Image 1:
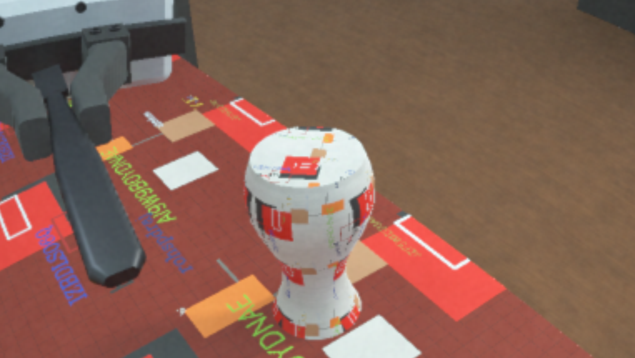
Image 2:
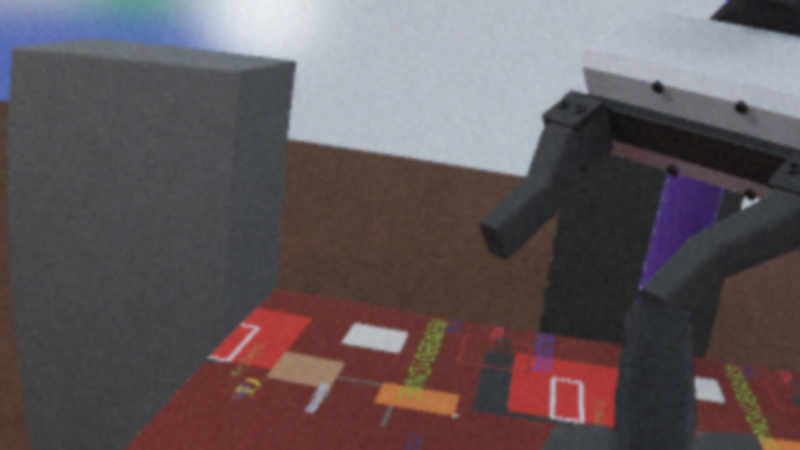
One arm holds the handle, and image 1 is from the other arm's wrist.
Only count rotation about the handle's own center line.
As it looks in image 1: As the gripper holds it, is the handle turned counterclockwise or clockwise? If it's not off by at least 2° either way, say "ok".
Counterclockwise
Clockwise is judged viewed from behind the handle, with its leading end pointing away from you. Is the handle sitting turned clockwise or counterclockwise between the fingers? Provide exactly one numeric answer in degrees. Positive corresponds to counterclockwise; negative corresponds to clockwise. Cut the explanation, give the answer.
-9
